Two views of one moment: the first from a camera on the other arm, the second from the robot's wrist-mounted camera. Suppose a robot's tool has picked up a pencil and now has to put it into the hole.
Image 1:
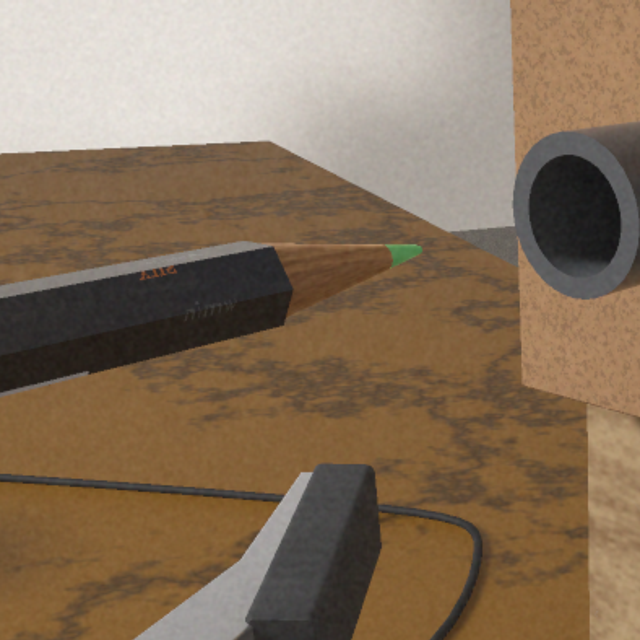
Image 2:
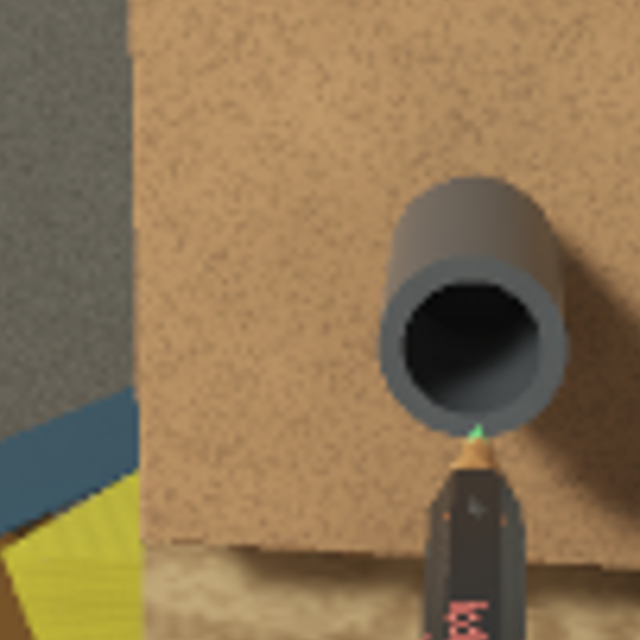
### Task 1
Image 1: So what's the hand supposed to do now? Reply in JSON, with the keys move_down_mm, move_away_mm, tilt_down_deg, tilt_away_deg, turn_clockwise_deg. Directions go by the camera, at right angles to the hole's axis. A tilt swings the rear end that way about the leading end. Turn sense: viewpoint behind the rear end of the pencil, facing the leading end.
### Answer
{"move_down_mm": 0.1, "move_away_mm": 0.7, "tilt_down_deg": 0, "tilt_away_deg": 0, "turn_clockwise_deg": 0}
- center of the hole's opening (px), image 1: (573, 217)
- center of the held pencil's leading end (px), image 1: (419, 249)
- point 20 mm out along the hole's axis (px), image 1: (442, 245)
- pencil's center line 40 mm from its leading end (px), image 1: (8, 338)
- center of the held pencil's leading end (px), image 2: (477, 432)
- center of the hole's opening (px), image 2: (472, 348)
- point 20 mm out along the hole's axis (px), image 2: (470, 420)
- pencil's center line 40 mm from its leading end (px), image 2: (474, 620)
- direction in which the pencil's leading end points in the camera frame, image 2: [-0.05, -0.49, 0.87]
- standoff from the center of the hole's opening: 24 mm
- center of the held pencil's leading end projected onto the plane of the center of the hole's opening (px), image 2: (479, 346)
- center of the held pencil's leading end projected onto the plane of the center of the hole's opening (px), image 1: (578, 215)
